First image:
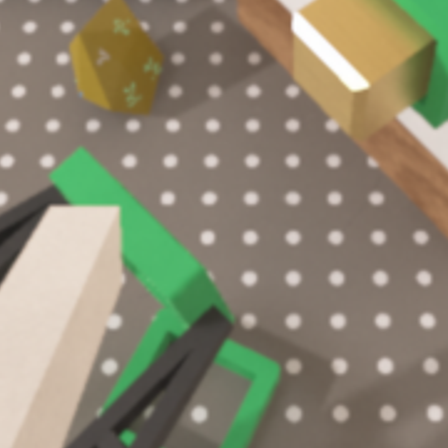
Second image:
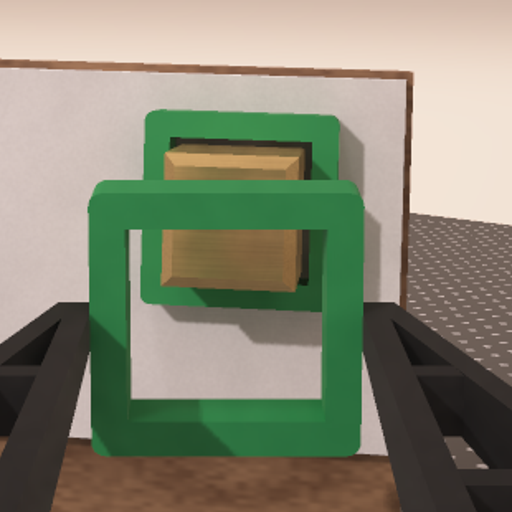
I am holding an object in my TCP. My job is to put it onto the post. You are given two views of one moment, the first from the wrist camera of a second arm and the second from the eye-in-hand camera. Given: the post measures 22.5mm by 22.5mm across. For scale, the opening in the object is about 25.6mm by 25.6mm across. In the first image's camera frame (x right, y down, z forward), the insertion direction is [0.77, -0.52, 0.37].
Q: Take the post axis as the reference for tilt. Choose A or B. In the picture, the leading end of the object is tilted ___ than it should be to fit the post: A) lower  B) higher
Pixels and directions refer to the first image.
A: B
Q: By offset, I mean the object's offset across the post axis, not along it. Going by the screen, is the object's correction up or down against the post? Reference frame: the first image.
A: The correction is up on the screen.
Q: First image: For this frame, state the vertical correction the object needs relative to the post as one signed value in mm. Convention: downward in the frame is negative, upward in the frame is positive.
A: +6.2 mm
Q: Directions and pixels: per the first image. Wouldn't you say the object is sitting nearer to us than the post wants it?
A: No
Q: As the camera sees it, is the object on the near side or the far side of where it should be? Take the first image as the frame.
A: the far side
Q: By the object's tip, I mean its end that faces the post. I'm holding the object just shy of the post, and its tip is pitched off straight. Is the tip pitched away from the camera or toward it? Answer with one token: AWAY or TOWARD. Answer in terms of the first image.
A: TOWARD
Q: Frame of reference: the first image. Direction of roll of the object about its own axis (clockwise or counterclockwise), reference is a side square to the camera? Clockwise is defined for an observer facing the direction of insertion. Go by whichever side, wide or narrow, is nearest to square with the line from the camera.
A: Counterclockwise
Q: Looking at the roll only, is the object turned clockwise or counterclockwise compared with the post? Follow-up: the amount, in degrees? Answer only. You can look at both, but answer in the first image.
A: 1 deg counterclockwise
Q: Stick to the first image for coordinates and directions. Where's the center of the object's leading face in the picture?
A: (161, 236)
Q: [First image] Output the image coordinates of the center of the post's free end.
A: (321, 83)
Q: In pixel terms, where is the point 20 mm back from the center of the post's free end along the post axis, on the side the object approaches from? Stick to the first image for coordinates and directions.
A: (244, 137)
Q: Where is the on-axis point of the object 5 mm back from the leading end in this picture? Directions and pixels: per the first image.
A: (142, 254)
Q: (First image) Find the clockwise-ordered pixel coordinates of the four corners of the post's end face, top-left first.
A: (293, 29), (353, 90), (349, 136), (293, 77)
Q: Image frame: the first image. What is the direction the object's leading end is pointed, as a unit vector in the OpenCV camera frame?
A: [0.70, -0.65, 0.30]
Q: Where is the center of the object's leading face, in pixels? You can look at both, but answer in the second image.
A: (226, 307)
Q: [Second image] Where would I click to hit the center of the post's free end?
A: (228, 223)
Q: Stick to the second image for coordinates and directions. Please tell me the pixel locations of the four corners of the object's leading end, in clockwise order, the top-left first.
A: (93, 179), (358, 179), (355, 431), (97, 431)
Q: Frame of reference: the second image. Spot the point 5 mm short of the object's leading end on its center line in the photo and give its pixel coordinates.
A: (226, 319)
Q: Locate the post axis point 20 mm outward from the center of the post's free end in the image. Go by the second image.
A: (215, 239)
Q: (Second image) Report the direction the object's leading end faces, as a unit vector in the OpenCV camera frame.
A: [0.00, -0.15, 0.99]
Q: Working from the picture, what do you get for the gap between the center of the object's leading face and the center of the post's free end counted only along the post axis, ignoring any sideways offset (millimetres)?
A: 43.9
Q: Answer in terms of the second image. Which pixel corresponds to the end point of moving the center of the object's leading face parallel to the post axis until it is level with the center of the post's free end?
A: (252, 259)
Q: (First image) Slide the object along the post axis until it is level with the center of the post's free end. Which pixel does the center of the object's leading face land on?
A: (334, 111)
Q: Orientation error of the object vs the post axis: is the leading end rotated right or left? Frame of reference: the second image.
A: Left
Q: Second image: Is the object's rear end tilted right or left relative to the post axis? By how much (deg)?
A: 6 deg right
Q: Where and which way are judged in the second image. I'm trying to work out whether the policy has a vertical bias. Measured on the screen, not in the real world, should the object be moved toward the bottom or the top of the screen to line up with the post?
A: Top
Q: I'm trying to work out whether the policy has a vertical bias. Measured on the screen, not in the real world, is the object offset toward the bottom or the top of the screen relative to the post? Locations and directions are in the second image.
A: Bottom
